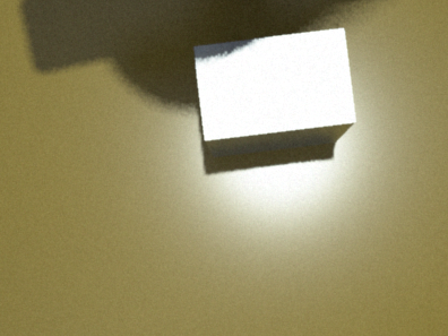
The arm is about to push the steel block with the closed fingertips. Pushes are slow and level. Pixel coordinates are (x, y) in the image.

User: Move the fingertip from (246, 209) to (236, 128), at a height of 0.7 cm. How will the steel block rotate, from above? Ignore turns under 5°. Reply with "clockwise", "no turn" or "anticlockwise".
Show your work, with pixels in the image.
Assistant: In the image, it goes mostly up.
The center of mass is at (272, 99). Projected to the push's height, it's at (270, 107).
The push's line passes left of the center of mass.
Pushing up, left of the center of mass, turns it clockwise.
Answer: clockwise
